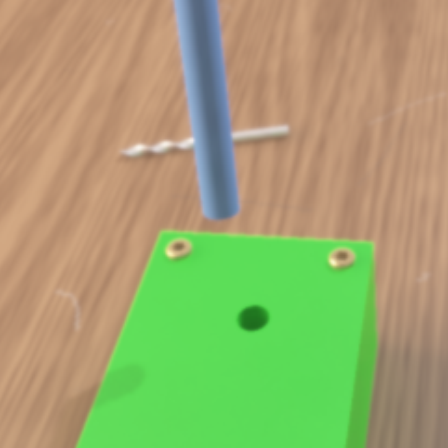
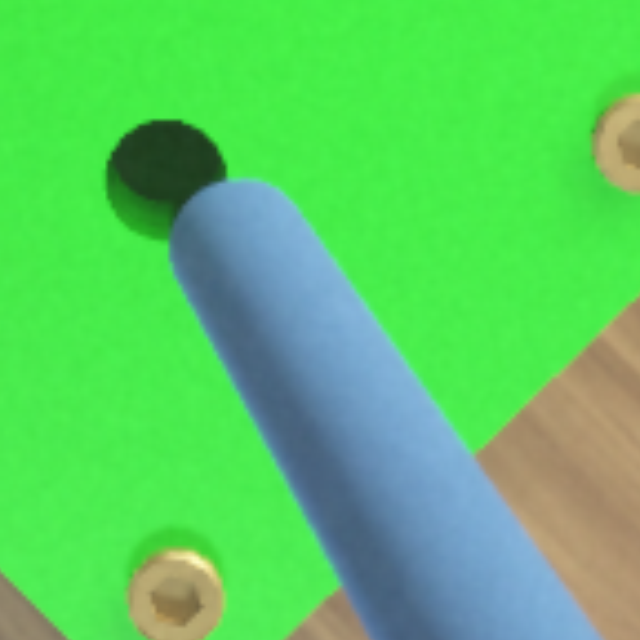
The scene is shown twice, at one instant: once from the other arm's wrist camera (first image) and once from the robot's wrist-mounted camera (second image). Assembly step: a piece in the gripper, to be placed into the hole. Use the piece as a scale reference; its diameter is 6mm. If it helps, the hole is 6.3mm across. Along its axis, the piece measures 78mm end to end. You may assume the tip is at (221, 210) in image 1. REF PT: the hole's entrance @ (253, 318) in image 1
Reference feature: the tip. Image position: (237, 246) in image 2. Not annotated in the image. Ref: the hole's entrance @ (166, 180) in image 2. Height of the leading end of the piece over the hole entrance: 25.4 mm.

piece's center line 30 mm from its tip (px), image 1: (199, 31)
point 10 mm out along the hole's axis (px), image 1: (245, 282)
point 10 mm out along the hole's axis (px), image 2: (165, 204)
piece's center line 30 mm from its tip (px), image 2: (401, 509)
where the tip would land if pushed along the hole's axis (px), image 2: (228, 178)
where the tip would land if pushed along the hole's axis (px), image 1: (243, 308)

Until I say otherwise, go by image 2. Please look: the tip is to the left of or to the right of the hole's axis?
right

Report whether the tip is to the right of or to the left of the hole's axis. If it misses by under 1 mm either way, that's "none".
right

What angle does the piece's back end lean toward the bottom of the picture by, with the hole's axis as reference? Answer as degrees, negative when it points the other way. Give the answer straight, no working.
+10

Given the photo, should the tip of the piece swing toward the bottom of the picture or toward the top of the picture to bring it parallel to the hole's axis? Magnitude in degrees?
down, 10°
